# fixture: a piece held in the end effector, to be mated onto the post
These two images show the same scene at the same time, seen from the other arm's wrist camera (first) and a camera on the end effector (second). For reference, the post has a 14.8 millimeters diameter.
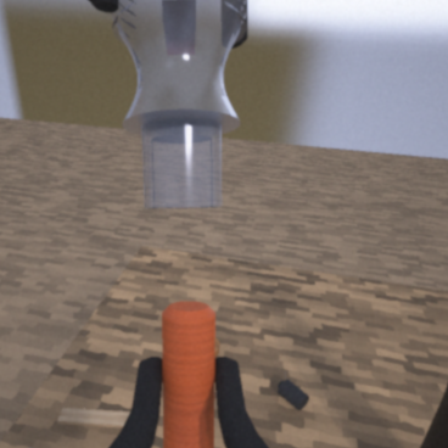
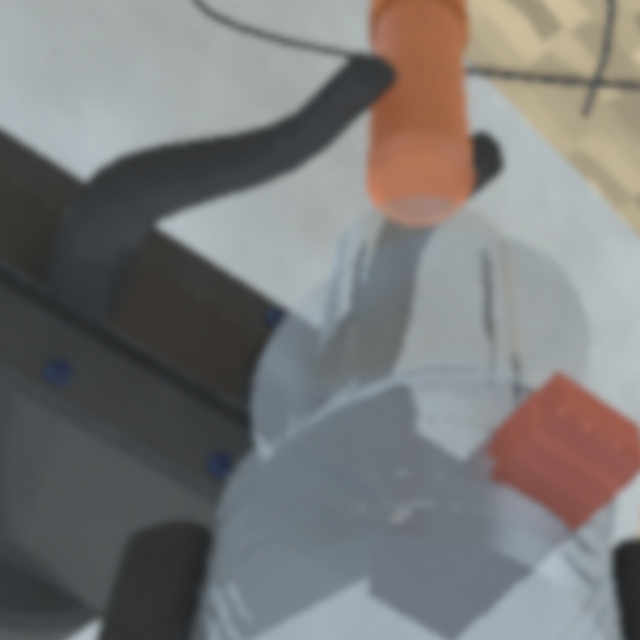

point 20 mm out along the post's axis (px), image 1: [188, 233]
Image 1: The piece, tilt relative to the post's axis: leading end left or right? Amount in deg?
1.1° right
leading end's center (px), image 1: [183, 207]
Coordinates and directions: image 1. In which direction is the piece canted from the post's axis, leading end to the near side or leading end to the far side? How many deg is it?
0.8° to the far side
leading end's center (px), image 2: [422, 274]
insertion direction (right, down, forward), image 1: [0.00, 0.99, 0.13]
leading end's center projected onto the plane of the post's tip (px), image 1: [183, 303]
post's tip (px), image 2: [419, 186]
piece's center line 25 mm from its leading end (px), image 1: [181, 112]
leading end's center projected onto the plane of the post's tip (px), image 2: [421, 167]
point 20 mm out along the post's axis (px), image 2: [419, 263]
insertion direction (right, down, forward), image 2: [-0.01, -0.45, 0.89]
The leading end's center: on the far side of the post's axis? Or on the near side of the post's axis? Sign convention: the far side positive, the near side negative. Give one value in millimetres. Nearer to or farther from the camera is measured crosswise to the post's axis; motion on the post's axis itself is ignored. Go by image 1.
2
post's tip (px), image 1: [188, 305]
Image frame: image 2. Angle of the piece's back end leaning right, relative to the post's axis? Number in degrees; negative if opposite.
-1.4
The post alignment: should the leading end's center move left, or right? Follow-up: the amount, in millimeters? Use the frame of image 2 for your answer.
0 mm
